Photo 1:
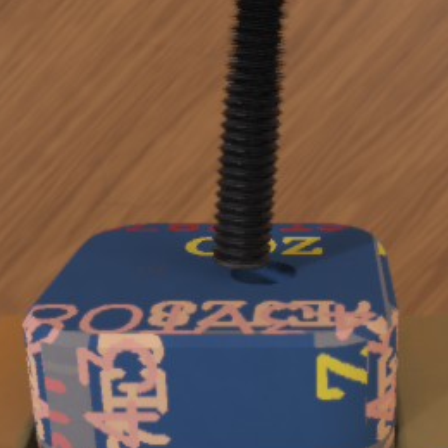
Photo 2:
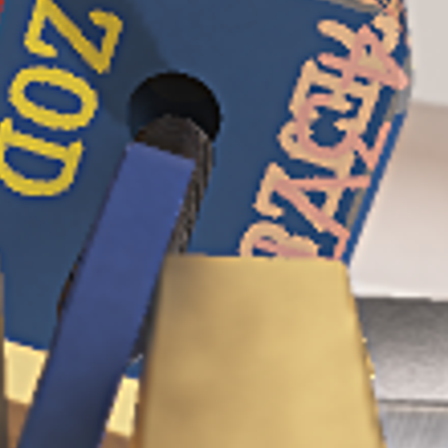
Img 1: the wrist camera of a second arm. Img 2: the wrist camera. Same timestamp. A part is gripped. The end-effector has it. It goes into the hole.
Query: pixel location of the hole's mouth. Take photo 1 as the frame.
[263, 272]
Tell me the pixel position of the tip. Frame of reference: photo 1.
[240, 261]
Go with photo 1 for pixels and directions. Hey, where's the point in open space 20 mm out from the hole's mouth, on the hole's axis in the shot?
[258, 70]
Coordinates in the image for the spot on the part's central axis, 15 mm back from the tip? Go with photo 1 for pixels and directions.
[252, 110]
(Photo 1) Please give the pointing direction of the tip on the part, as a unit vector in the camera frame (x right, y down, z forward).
[-0.10, 0.96, 0.27]
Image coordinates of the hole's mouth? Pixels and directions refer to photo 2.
[173, 116]
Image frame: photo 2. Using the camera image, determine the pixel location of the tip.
[172, 155]
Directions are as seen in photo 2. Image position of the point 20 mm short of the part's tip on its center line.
[137, 243]
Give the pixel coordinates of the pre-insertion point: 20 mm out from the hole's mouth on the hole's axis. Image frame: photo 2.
[149, 234]
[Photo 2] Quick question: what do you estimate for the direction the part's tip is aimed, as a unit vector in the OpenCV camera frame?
[0.09, -0.25, 0.96]
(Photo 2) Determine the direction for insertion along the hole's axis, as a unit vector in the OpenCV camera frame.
[0.06, -0.37, 0.93]
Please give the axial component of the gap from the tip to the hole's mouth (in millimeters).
1.4
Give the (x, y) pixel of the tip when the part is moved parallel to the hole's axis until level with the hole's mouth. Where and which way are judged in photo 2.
[173, 147]
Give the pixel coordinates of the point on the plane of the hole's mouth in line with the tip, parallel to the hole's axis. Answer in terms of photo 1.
[240, 275]
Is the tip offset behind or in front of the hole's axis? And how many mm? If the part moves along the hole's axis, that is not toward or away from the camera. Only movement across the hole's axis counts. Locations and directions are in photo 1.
0.5 mm in front
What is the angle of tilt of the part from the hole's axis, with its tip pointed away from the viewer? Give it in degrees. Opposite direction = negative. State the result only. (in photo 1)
-3
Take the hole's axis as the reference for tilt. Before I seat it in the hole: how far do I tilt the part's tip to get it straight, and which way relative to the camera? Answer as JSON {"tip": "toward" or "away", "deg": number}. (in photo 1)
{"tip": "away", "deg": 3}
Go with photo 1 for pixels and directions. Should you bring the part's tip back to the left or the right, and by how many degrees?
The right, 6°
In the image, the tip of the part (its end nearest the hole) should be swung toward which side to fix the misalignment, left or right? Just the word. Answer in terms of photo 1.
right
